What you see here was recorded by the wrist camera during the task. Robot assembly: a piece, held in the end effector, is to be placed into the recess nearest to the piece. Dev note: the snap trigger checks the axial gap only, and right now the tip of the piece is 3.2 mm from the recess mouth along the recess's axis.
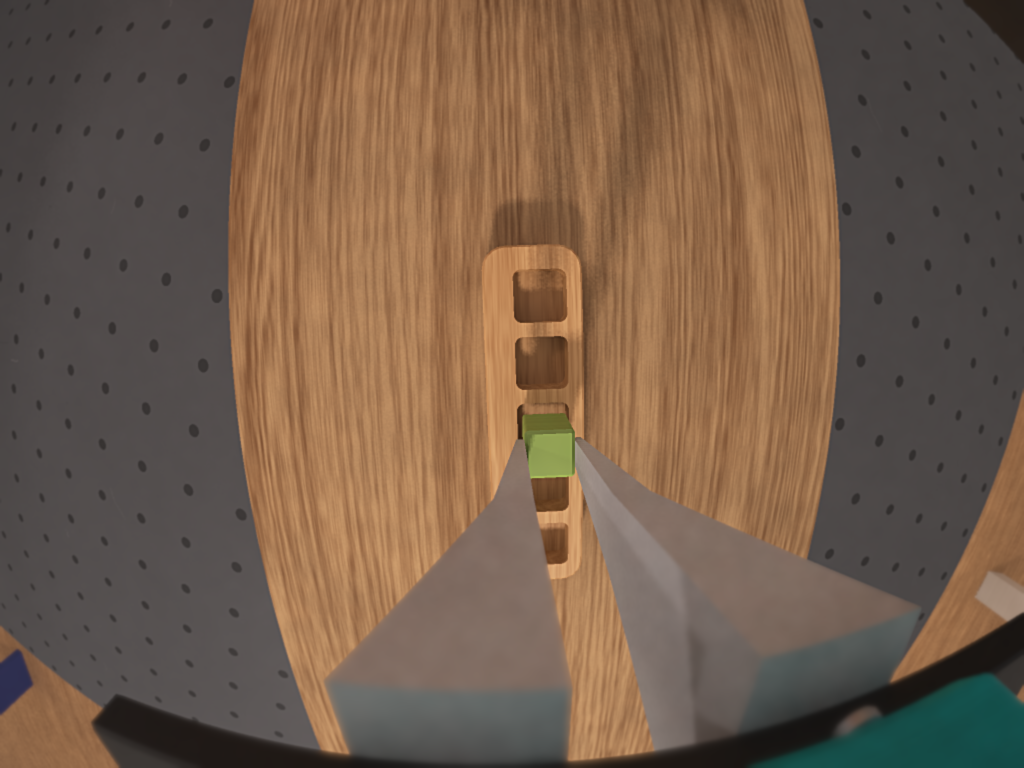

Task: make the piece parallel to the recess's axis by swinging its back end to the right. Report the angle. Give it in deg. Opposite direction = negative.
-0.1
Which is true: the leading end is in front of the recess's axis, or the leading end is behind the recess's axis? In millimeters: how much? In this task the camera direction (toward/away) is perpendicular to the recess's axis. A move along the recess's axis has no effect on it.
behind, 1.3 mm
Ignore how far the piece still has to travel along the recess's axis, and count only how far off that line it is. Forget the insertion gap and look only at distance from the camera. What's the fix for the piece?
Move it toward the camera.
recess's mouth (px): (543, 428)
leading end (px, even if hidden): (544, 434)
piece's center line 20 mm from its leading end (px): (549, 451)
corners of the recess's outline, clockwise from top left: (516, 403), (568, 402), (569, 452), (518, 453)
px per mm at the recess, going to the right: 2.8
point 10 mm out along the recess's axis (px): (545, 436)
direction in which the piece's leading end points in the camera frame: [0.00, -0.16, 0.99]
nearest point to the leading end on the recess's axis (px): (544, 430)
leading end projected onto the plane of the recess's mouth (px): (543, 432)
